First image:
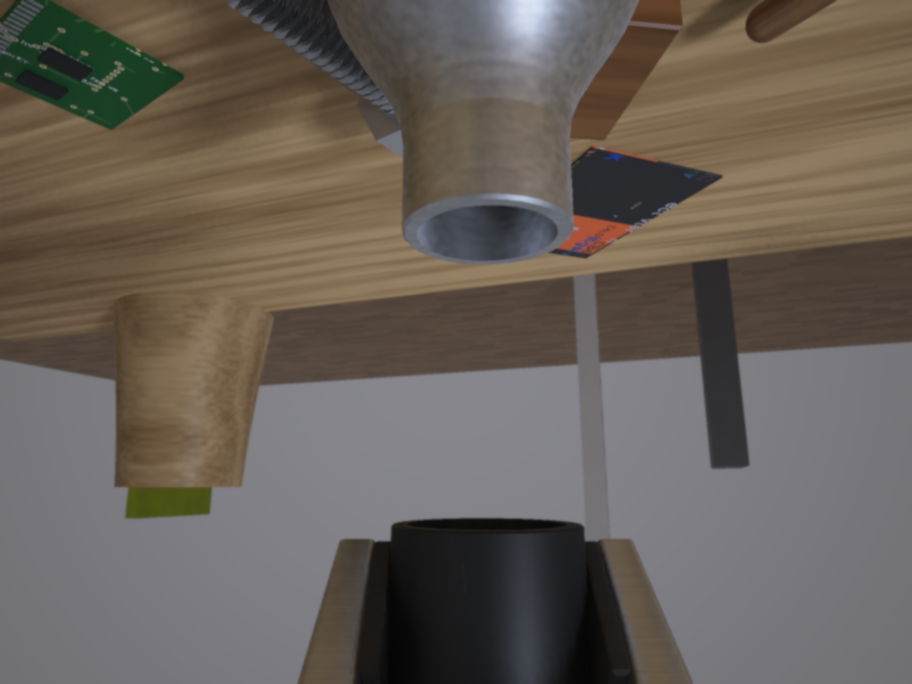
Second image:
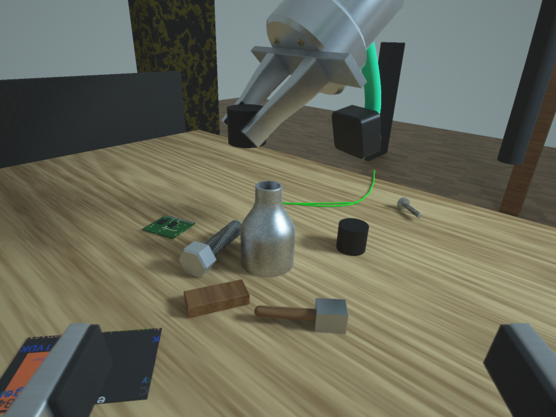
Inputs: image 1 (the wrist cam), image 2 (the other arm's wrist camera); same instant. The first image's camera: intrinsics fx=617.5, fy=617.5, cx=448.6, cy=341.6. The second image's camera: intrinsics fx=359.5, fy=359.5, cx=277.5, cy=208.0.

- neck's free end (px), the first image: [487, 236]
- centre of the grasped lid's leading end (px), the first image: [486, 523]
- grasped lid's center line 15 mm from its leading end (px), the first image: [488, 632]
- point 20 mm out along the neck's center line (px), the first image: [489, 385]
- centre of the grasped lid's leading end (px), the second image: [247, 142]
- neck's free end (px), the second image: [268, 185]
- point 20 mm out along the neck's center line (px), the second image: [269, 162]
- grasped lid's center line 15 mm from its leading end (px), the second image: [246, 122]
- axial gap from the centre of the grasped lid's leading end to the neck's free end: 38 mm
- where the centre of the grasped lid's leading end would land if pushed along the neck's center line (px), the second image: [247, 189]
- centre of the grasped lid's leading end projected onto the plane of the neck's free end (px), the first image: [483, 282]
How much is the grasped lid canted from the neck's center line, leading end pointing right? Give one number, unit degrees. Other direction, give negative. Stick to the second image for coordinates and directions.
+1
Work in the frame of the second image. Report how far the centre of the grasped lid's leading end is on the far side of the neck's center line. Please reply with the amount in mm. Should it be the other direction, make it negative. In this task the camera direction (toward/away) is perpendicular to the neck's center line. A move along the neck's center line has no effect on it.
-9
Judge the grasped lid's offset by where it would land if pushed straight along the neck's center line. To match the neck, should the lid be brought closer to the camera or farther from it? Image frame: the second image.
Farther
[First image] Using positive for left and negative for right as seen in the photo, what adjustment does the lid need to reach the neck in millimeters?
-1 mm
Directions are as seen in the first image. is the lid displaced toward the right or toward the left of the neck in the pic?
toward the left
